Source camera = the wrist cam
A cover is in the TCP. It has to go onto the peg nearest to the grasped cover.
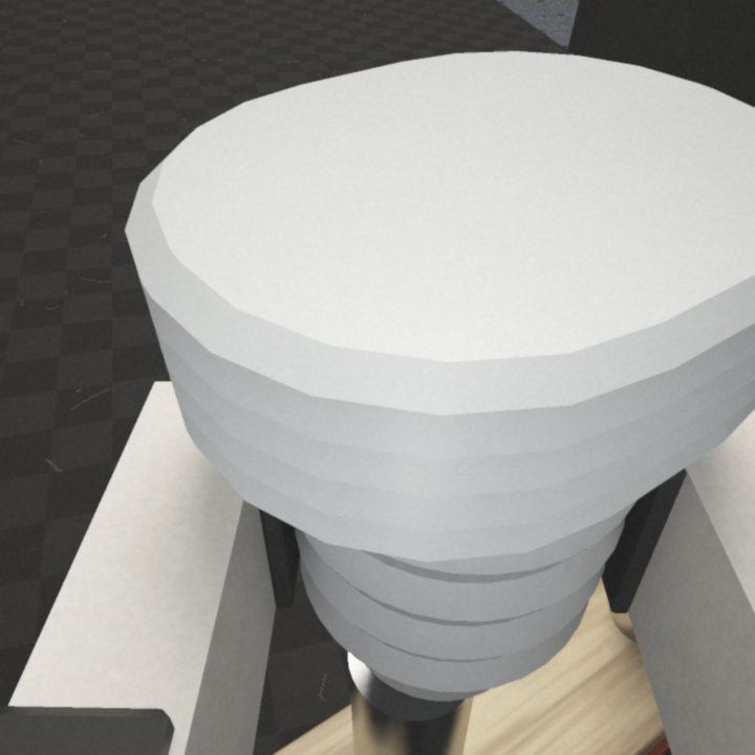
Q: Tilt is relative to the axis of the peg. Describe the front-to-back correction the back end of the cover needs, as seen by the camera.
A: Leaning away from the camera
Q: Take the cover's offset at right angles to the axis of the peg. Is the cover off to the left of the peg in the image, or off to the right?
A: It's off to the right.
